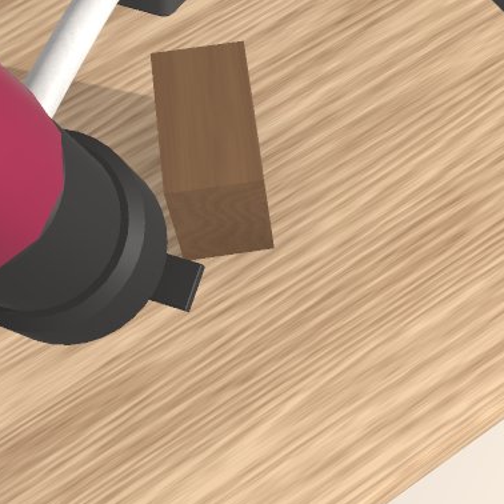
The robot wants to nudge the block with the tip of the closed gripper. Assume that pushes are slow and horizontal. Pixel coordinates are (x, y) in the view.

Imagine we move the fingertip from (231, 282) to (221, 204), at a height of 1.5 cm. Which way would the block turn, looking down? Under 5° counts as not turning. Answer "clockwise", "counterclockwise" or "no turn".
no turn
